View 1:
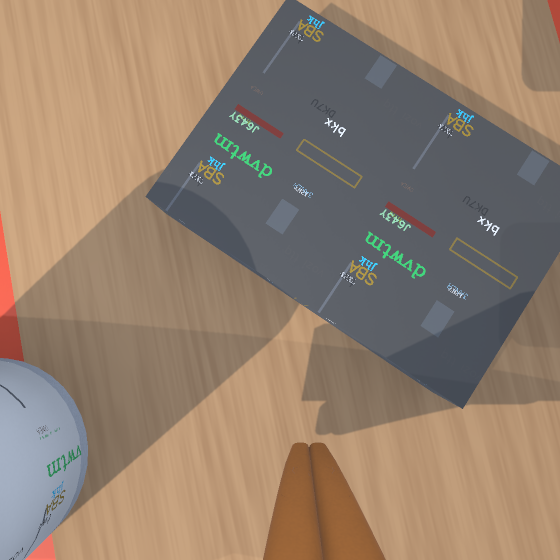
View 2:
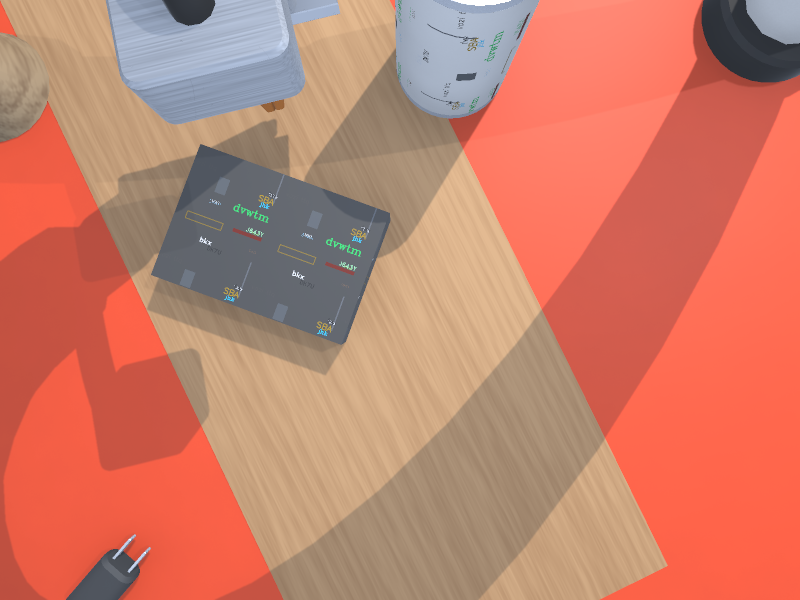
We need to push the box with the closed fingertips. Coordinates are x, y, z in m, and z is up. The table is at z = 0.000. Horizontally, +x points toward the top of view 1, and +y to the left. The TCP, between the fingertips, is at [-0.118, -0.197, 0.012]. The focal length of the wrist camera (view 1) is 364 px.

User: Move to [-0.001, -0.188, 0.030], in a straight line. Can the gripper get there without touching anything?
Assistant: No.

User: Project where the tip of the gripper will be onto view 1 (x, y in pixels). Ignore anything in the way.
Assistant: [281, 103]
